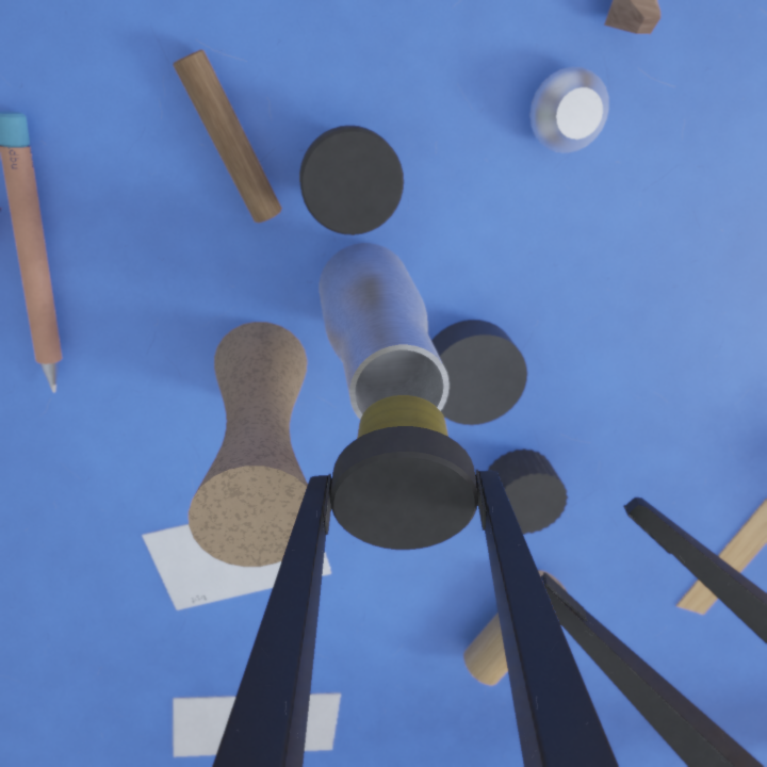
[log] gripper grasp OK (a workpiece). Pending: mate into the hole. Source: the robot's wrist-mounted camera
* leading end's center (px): (402, 428)
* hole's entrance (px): (399, 390)
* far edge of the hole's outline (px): (411, 426)
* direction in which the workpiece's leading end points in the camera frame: [0.01, -0.63, 0.77]
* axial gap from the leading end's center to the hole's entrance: 18 mm
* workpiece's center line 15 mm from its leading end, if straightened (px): (411, 457)
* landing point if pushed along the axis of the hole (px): (393, 399)
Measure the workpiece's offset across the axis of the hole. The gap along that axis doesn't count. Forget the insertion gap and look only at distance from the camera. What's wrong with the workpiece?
Too far from the camera.
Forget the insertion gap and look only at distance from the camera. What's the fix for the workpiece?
Move it toward the camera.
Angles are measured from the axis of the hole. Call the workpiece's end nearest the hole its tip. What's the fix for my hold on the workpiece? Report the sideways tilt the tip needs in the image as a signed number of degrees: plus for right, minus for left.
-11°
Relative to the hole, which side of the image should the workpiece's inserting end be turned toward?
Left
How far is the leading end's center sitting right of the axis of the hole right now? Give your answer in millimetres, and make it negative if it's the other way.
-3
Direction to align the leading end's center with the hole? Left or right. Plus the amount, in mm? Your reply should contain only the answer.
3 mm right
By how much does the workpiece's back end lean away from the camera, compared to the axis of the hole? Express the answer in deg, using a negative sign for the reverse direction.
9
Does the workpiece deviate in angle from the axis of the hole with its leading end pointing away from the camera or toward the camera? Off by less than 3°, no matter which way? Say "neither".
toward
